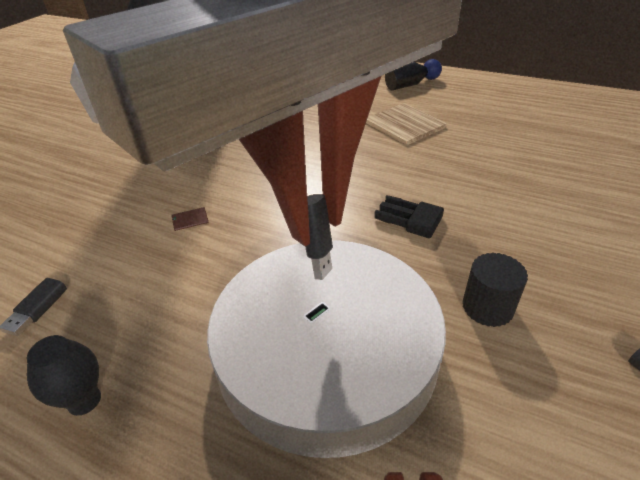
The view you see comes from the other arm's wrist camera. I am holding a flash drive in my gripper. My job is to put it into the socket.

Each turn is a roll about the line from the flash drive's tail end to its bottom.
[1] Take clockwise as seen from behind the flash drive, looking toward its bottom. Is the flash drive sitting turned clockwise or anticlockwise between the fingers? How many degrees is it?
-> 24 degrees anticlockwise
